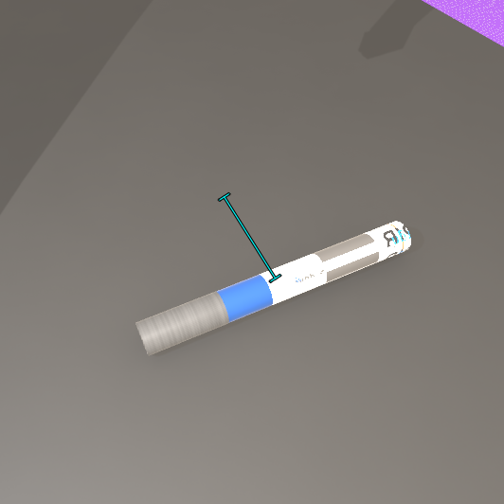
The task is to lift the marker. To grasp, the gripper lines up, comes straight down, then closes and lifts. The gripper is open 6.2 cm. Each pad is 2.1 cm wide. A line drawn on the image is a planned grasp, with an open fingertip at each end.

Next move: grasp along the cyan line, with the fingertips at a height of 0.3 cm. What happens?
A finger hits the marker on the way in.
